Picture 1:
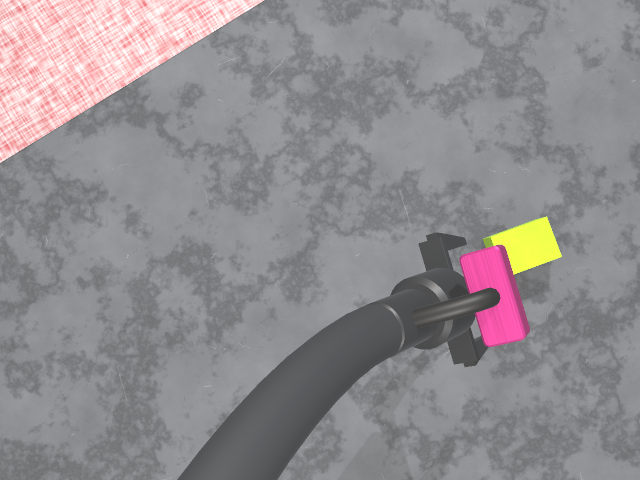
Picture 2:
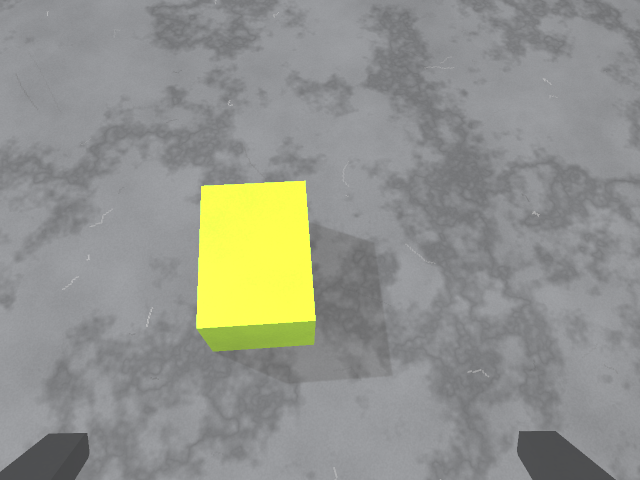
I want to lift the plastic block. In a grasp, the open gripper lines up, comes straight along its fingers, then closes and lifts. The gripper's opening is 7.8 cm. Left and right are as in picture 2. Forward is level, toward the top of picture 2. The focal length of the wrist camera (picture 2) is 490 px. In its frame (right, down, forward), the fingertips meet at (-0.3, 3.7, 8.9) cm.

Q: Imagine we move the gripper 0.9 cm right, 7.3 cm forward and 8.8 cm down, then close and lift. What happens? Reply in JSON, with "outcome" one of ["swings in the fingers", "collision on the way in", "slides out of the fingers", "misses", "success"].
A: {"outcome": "collision on the way in"}

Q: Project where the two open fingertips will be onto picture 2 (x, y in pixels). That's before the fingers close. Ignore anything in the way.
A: (233, 263) and (424, 263)

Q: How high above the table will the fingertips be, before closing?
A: 1.8 cm
